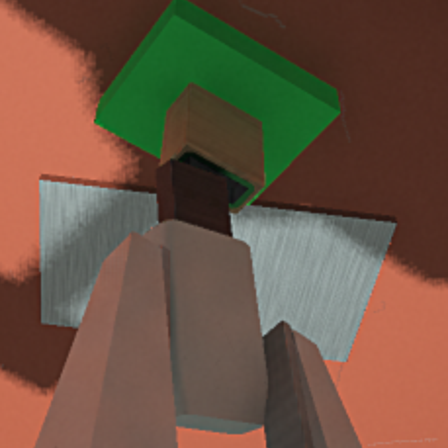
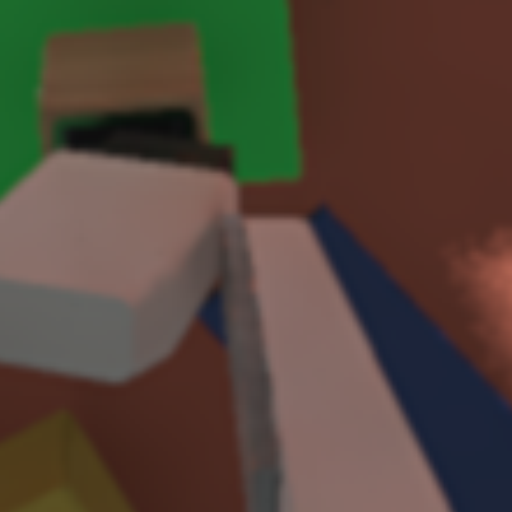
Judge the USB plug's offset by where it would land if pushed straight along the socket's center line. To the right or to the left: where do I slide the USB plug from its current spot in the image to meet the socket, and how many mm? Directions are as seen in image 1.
To the right, 4 mm

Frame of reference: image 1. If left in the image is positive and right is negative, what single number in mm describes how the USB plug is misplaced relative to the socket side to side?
+4 mm

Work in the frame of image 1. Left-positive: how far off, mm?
4 mm

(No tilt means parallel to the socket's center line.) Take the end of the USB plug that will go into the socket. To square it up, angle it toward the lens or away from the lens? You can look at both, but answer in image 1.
Away from the lens

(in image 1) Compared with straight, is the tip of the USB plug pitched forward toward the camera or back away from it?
The tip is pitched forward toward the camera.

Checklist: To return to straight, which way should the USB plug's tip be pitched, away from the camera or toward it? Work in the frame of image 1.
The tip should be pitched 18° away from the camera.

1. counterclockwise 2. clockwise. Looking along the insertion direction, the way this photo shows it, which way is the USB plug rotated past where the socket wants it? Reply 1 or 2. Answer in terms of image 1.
2

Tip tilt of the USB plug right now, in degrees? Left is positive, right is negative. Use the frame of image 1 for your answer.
+8°

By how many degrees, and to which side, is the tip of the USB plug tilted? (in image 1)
8° to the left

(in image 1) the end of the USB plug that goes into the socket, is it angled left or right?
left

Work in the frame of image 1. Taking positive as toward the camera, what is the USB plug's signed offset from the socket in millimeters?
+3 mm

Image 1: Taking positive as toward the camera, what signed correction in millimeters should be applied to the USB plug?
-3 mm

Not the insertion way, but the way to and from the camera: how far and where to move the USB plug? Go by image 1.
3 mm farther from the camera
